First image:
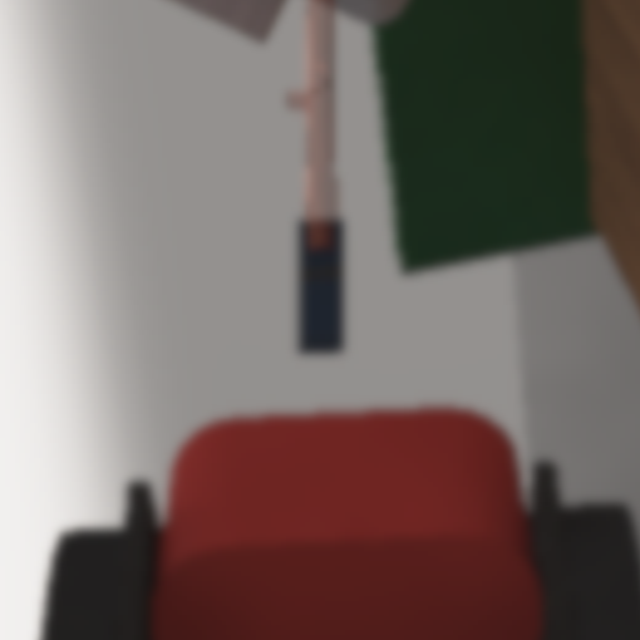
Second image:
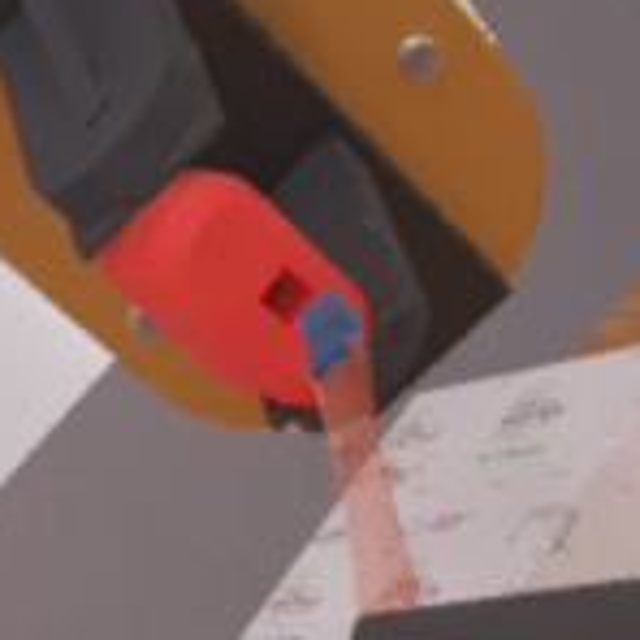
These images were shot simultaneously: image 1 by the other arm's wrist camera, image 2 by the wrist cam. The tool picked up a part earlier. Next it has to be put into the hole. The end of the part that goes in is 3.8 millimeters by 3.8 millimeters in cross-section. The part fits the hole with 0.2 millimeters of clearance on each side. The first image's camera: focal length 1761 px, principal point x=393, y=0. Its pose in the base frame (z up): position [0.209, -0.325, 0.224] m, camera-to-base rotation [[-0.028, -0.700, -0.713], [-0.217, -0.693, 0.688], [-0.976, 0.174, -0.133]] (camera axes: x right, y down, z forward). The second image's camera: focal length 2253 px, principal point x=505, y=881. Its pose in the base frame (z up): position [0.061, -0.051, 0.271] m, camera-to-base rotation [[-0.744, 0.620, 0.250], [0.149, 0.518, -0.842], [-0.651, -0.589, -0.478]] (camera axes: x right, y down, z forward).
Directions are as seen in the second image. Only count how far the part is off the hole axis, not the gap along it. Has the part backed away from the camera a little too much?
No
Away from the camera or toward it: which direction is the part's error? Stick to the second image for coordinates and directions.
Toward the camera.
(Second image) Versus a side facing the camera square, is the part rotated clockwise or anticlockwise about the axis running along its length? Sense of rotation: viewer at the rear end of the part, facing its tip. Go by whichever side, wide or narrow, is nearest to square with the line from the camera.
anticlockwise
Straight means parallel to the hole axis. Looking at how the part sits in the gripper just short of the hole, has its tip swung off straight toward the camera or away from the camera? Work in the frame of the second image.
Its tip has swung 14.8° away from the camera.
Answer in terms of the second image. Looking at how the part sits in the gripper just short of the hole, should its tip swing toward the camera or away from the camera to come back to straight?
Its tip should swing 14.8° toward the camera.
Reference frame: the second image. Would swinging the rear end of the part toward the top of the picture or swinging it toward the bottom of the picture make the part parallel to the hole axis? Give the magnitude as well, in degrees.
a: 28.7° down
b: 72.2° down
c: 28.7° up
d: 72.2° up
c
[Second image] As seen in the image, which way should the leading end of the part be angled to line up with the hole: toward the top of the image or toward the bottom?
bottom
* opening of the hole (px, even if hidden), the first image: x=359, y=474
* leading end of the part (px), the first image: x=321, y=343
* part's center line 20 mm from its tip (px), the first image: x=320, y=128
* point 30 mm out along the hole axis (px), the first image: x=354, y=261
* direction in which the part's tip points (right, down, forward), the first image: [0.03, 0.81, -0.59]
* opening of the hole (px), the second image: x=287, y=297
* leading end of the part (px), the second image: x=328, y=311
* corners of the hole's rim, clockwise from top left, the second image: x=284, y=265, x=314, y=293, x=289, y=328, x=259, y=300
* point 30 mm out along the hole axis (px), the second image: x=451, y=335
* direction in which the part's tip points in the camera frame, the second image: [-0.16, -0.71, 0.69]
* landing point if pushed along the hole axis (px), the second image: x=255, y=294
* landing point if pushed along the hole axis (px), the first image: x=320, y=454
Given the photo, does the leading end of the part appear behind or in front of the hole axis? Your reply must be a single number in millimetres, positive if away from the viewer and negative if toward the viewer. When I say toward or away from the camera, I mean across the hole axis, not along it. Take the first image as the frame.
-2
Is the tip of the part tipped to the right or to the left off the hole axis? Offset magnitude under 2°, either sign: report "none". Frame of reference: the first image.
none
